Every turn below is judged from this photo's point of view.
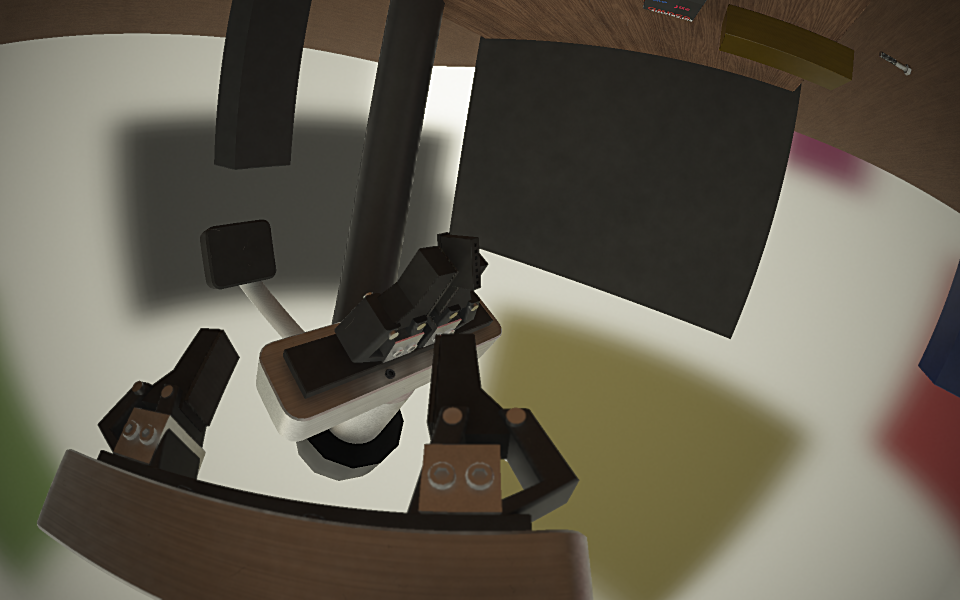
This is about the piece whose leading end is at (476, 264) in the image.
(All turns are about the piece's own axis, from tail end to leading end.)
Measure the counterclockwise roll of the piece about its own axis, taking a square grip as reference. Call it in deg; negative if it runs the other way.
4
